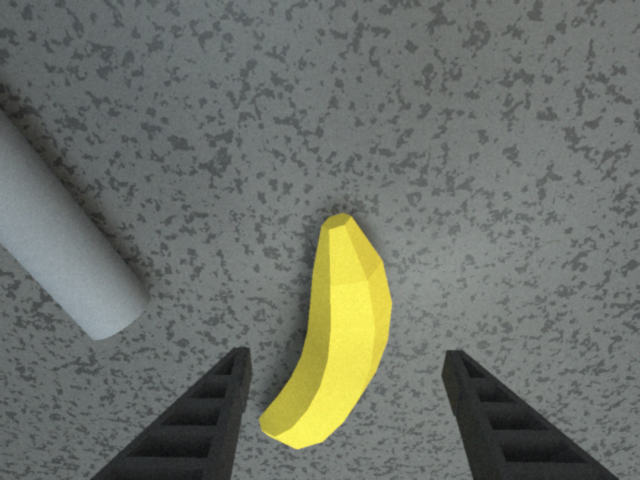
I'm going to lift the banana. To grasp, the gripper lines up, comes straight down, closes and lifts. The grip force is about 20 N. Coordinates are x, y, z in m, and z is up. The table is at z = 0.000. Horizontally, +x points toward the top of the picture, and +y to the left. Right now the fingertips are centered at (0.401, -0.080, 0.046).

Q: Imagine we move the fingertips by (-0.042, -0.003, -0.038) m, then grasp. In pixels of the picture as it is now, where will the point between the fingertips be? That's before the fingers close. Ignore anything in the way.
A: (346, 366)

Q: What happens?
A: It's held firmly, and lifts cleanly.

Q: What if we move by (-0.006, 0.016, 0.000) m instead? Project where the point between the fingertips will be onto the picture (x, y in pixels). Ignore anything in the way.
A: (299, 375)

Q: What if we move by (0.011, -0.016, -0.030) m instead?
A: (386, 279)

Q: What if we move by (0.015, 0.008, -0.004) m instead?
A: (322, 316)

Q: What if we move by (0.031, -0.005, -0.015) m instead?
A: (364, 255)

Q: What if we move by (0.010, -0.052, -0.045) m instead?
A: (472, 261)
